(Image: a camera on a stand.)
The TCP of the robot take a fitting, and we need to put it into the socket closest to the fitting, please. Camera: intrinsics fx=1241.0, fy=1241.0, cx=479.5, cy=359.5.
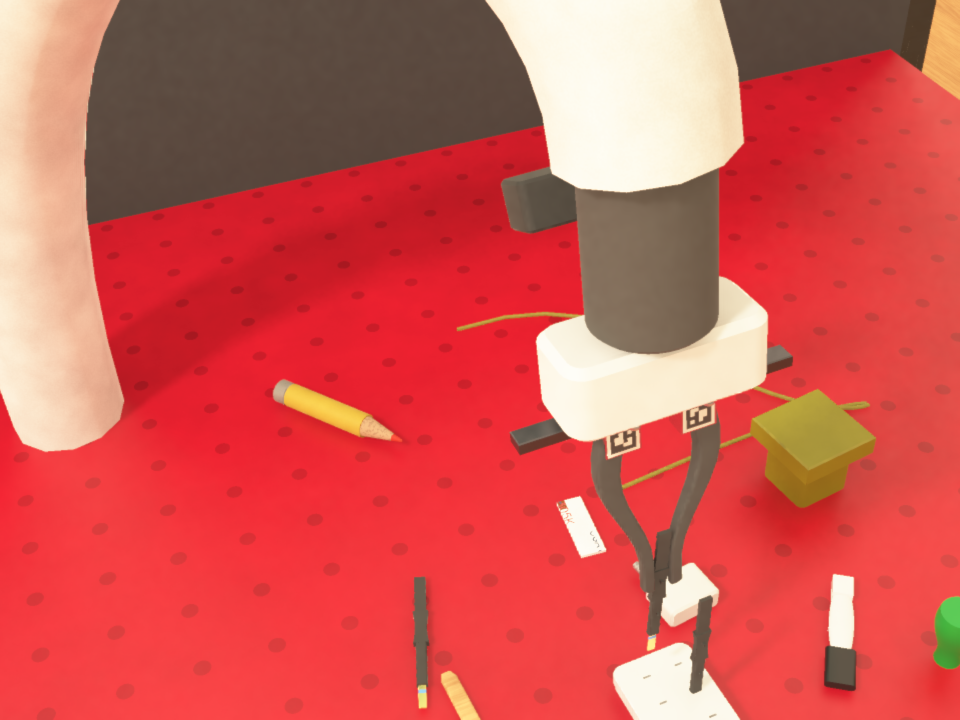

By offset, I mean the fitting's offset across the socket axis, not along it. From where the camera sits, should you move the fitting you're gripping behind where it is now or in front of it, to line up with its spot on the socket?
In front
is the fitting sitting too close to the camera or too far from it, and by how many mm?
too far from the camera, 1.1 mm
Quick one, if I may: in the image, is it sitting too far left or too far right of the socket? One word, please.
right
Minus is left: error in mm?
0.9 mm
